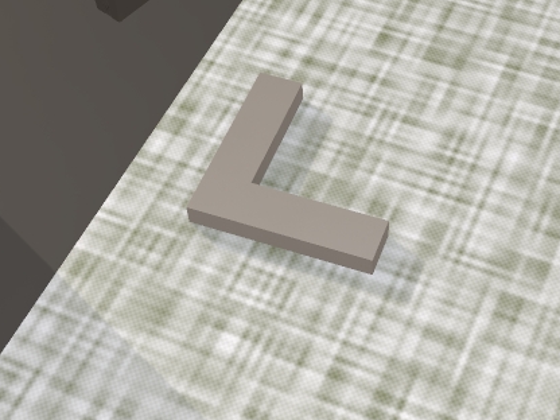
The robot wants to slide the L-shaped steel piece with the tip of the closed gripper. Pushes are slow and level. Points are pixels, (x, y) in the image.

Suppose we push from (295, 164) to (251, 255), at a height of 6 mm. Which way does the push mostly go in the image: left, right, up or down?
down

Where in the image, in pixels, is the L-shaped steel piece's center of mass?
(273, 182)

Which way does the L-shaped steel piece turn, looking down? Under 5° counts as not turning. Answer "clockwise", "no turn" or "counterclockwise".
clockwise
